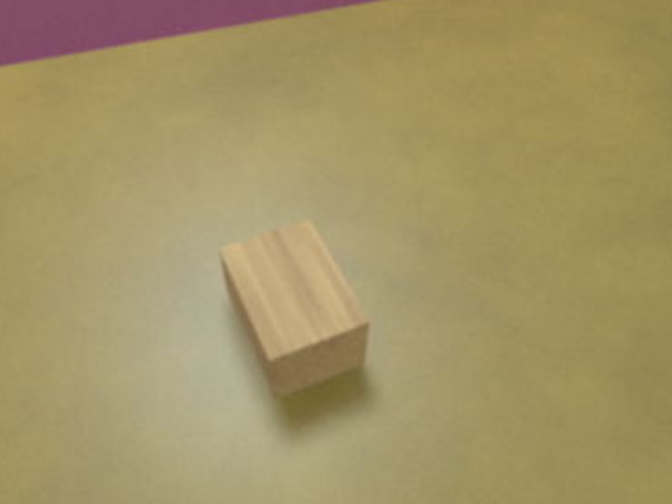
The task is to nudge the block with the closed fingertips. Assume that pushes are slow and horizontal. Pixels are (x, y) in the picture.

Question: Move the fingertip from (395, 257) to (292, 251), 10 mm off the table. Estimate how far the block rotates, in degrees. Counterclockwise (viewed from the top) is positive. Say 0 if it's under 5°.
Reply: 19

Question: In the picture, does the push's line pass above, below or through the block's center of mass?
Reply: Above it
